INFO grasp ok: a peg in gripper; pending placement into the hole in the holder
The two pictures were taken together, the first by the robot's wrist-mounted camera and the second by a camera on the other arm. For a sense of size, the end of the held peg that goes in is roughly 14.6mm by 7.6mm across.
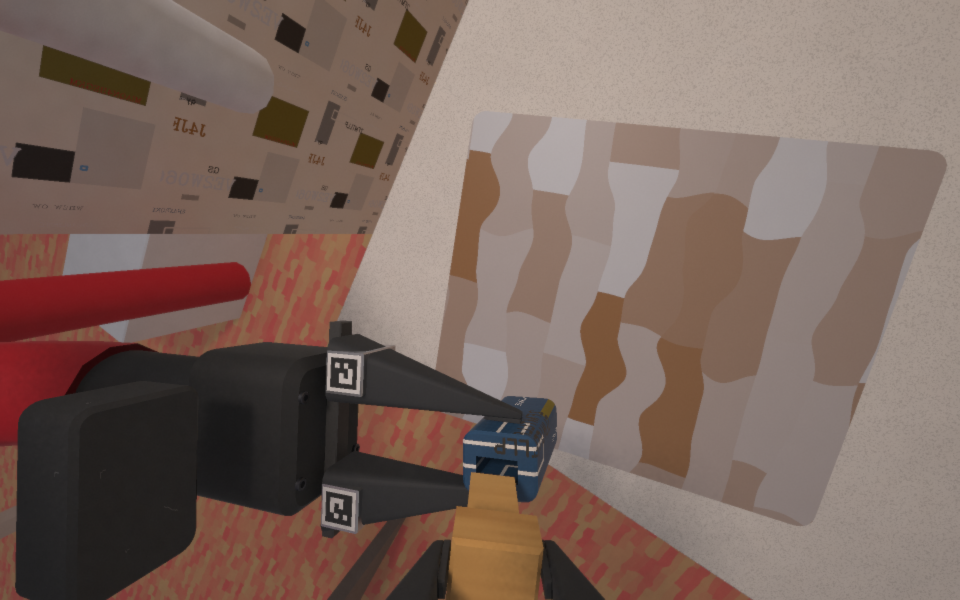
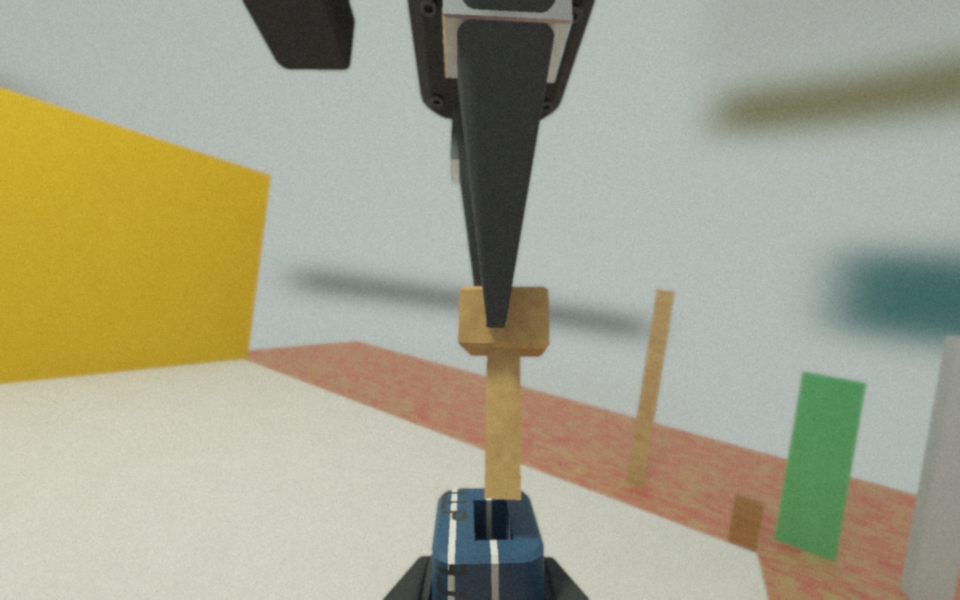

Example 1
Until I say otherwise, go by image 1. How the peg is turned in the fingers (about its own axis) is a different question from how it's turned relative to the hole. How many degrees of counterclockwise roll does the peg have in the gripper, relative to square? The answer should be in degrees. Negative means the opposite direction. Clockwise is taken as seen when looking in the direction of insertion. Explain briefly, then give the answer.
Across its tip, its midline runs from [469, 483] to [513, 488]
Square in the fingers, that would run from [469, 486] to [513, 485]
So it's rolled about 7° clockwise
Answer: -7

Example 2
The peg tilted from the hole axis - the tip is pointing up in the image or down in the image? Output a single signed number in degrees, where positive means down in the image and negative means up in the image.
-2

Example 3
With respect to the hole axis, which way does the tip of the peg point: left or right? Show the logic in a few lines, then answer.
Tip at [491, 485]
30 mm back along its center line: [492, 544]
If it were straight, that would be at [459, 537]
The difference has a component of 31.8 px right
At about 3.68 px/mm, that's 31.8 / 3.68 = 8.6 mm
Its back end leans asin(8.6 / 30) = 17° that way, so its tip points left
Answer: Left

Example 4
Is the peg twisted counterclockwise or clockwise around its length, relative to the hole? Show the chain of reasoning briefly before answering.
Across its tip, its midline runs from [469, 483] to [513, 488]
Matched to the hole, that would run from [469, 485] to [513, 485]
So it's rolled about 7° clockwise
Answer: Clockwise

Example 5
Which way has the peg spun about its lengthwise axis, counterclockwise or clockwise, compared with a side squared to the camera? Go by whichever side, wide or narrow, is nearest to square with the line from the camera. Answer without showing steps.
Clockwise

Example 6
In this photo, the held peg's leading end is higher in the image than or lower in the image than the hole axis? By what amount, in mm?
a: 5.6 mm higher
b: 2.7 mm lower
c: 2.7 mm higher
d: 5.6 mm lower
b

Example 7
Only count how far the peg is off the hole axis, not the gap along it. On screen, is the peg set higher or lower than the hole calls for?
lower

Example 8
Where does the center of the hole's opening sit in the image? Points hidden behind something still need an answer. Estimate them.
[496, 470]

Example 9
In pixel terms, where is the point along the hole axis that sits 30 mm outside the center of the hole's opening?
[467, 514]

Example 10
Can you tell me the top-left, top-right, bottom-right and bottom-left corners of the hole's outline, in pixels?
[475, 456], [517, 461], [517, 485], [476, 479]

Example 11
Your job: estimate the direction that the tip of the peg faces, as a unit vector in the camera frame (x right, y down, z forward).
[0.03, -0.02, 1.00]

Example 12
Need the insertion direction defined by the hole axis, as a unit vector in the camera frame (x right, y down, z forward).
[0.32, 0.01, 0.95]

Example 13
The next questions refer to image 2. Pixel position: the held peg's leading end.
[503, 491]

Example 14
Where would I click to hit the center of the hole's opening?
[491, 518]

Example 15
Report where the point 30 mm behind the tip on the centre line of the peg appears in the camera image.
[504, 357]

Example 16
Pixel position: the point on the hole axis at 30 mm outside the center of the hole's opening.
[491, 387]

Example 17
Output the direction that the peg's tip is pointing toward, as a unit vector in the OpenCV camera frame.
[-0.02, 0.97, -0.25]

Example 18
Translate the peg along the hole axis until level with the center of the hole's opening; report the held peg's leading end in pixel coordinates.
[503, 518]

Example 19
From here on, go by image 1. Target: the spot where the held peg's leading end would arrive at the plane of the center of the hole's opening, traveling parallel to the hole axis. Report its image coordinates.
[496, 477]
